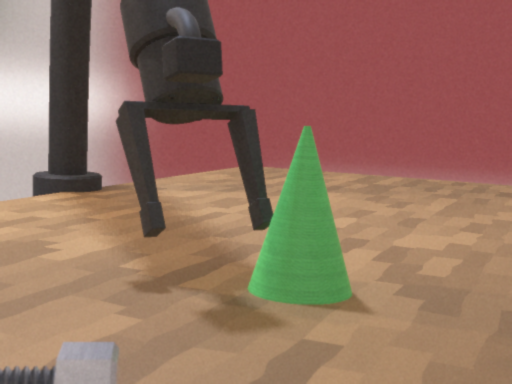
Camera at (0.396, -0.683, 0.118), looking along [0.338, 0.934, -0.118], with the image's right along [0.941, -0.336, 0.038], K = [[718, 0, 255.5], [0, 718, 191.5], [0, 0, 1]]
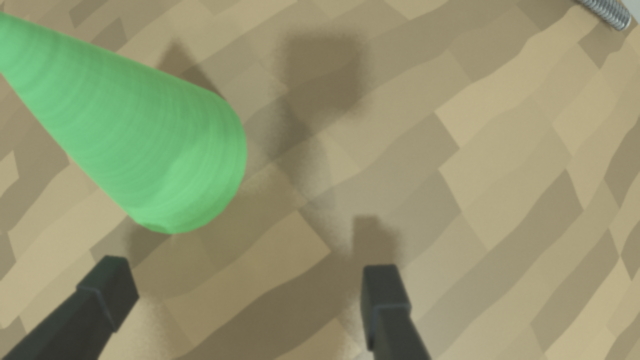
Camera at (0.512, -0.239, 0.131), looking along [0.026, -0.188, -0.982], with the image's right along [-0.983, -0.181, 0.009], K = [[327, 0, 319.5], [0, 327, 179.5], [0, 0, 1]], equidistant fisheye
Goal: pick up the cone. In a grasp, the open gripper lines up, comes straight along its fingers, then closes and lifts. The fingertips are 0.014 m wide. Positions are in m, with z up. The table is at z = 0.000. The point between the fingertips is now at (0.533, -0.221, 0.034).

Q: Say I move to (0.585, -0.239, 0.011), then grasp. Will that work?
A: No

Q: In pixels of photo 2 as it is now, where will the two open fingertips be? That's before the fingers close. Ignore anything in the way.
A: (78, 200) and (224, 204)

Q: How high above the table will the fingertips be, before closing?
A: 0.011 m
